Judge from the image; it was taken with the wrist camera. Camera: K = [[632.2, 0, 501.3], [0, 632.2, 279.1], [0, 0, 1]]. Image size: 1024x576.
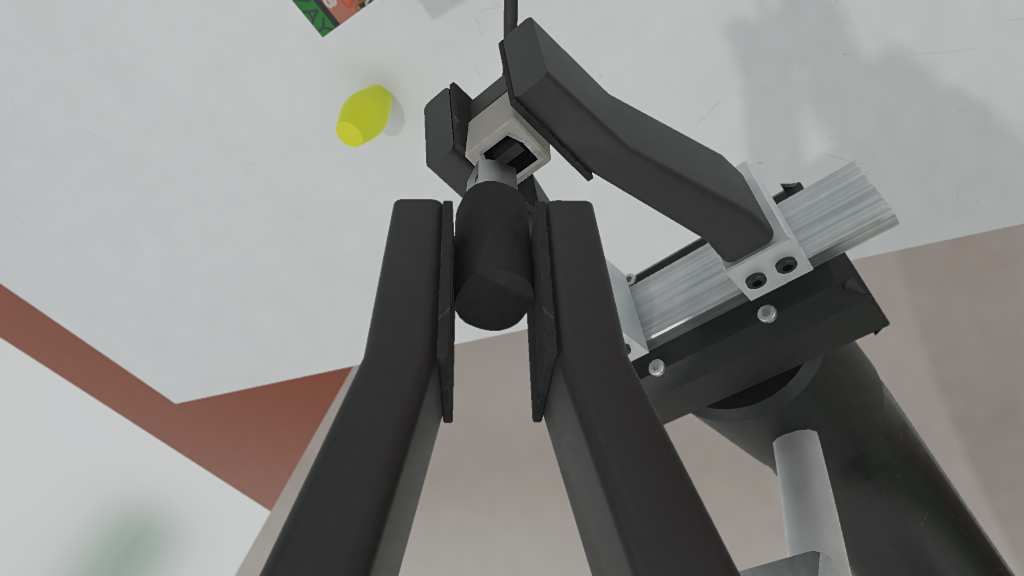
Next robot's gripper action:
Swing the gripped connector's tail end 2.3° left, pivoting on its leading end. Turn it 24.2° clockwise, as seen from its tail end. Move the gripped connector 3 mm right and 3 mm closer to the camera. Then push it straight in.
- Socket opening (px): (508, 158)
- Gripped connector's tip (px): (489, 177)
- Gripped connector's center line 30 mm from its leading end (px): (493, 274)
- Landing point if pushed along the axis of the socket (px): (490, 171)
